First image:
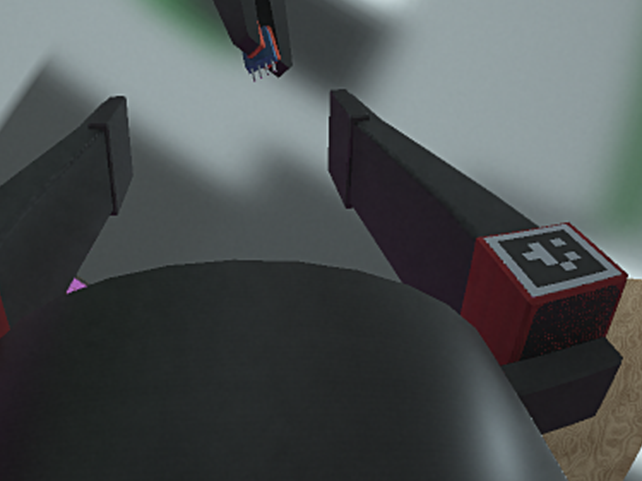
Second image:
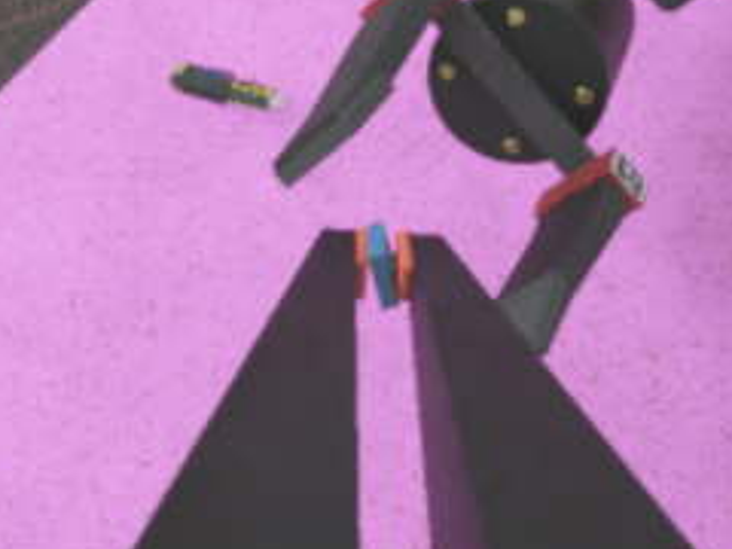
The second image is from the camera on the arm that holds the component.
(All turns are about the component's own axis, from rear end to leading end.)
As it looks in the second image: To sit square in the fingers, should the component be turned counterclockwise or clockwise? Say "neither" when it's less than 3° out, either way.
Clockwise
